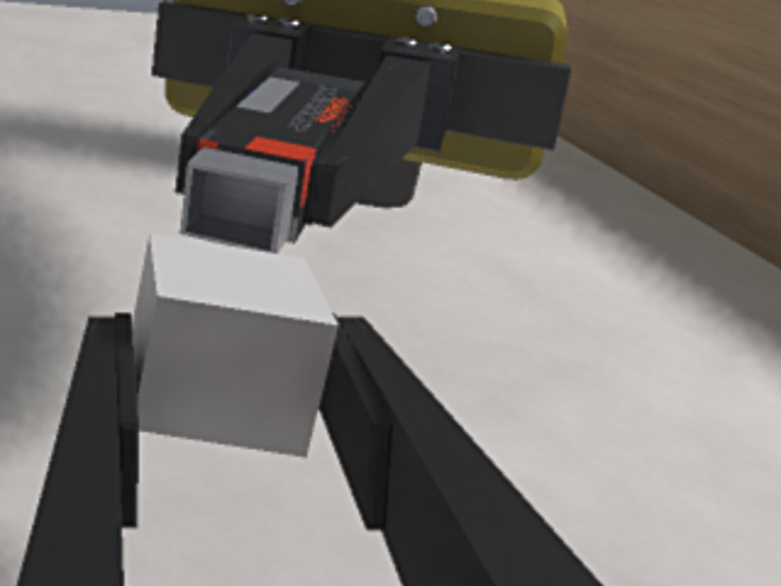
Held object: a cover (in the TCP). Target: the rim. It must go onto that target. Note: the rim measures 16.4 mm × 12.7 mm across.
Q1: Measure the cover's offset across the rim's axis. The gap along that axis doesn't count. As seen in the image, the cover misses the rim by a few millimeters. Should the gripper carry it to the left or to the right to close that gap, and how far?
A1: To the left, 7.7 mm
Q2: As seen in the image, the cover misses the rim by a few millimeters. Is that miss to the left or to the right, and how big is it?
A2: To the right, 7.7 mm
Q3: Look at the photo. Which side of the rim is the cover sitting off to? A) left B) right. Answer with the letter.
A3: B
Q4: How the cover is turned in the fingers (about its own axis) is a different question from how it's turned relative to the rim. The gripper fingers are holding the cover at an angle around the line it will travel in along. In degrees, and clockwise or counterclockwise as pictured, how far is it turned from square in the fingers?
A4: 10 degrees, clockwise
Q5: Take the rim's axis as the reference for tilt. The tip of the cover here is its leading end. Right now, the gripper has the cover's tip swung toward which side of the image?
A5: Left
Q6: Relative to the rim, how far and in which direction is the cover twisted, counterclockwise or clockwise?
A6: It's twisted 4° clockwise.
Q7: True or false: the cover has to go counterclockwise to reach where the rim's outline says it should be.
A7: True.
